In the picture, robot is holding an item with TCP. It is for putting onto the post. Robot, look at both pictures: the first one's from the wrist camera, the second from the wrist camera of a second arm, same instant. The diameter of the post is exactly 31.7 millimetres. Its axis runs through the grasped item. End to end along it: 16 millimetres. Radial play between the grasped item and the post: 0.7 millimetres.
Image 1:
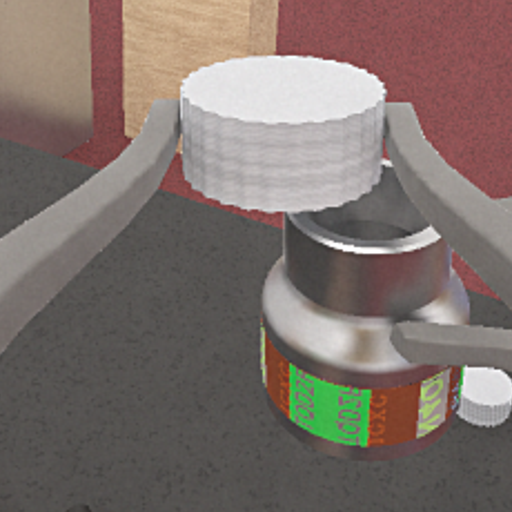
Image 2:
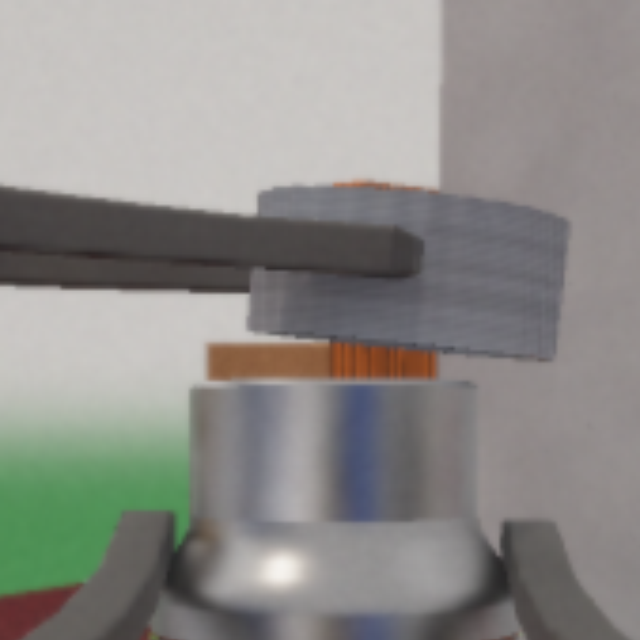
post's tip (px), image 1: (369, 199)
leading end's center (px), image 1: (281, 166)
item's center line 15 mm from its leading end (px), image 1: (282, 90)
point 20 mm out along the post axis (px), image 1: (374, 102)
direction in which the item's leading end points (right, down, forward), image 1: [-0.01, 0.94, 0.33]
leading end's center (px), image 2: (399, 346)
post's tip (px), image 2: (334, 383)
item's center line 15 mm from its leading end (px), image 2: (412, 218)
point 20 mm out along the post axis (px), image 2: (334, 198)
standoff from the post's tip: 5 mm
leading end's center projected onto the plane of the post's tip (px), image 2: (399, 388)
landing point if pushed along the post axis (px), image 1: (281, 189)
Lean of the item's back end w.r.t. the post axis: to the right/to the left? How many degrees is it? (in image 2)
right, 6°
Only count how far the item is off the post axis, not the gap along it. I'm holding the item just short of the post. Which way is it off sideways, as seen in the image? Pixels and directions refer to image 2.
Right.
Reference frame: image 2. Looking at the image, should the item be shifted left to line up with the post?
Yes
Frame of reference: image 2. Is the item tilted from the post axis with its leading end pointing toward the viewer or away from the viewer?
away
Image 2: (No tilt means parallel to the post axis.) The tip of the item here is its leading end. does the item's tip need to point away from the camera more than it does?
no
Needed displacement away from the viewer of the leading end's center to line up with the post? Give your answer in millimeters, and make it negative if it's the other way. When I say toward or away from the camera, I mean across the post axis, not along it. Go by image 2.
-15
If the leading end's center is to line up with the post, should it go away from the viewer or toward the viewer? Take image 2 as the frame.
toward
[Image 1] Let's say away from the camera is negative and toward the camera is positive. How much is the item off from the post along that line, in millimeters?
-2 mm
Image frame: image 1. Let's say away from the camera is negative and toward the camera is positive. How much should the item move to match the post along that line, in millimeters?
+2 mm
